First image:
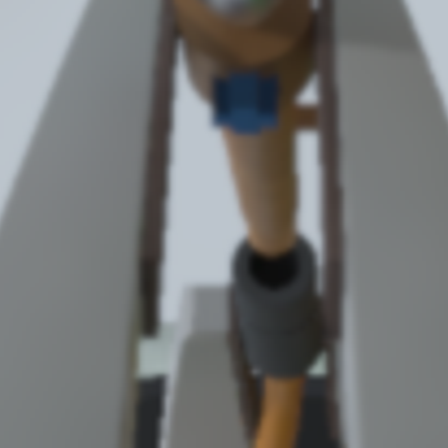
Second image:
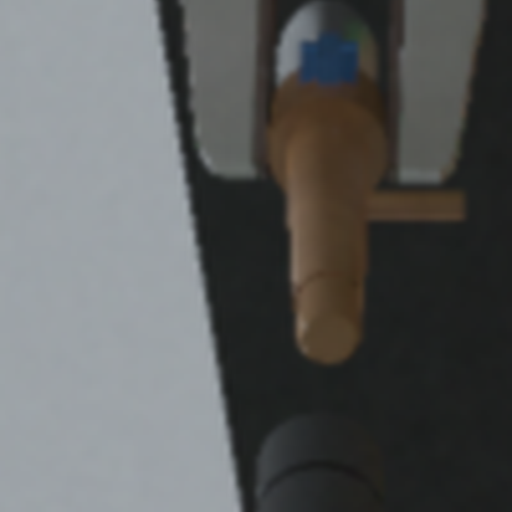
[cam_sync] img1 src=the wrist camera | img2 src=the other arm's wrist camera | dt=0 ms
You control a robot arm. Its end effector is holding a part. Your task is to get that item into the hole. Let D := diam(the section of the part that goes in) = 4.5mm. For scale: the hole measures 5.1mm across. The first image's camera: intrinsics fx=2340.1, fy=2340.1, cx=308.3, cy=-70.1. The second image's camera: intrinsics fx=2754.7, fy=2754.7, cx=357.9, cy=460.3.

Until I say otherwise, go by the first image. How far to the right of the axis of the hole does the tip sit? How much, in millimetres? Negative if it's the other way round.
0.3
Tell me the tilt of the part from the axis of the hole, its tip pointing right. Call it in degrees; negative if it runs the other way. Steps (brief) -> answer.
Tip at (273, 232)
30 mm back along its center line: (255, 93)
If it were straight, that would be at (255, 93)
The difference has a component of 0.4 px left
At about 12.94 px/mm, that's 0.4 / 12.94 = 0.0 mm
Its rear end leans asin(0.0 / 30) = 0° that way
Final answer: 0
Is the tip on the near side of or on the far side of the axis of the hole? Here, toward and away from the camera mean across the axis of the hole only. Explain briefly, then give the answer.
The first image: tip at (273, 232), hole at (274, 264)
The second image: tip at (329, 338), hole at (320, 465)
Let g be the gap along the axis, d the offset away from the first image's camera, and s the offset to the right in the first image
s ≈ 0.3 mm
In the first image it looks 2.8 mm out along the axis: 0.35 g + 0.94 d = 2.8
In the second image it looks 9.2 mm out along the axis: 0.47 g - 0.88 d - 0.12 s = 9.2
Solving: g = 14.9 mm, d = -2.6 mm
Final answer: Near side
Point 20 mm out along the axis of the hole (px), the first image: (264, 185)
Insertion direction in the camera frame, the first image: [0.03, 0.47, 0.88]
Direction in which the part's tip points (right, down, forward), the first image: [0.03, 0.47, 0.88]
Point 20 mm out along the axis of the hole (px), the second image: (320, 340)
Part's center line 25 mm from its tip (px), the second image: (328, 206)
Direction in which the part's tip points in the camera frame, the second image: [0.01, 0.46, -0.89]
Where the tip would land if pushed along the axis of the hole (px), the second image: (329, 433)
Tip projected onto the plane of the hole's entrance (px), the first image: (280, 289)
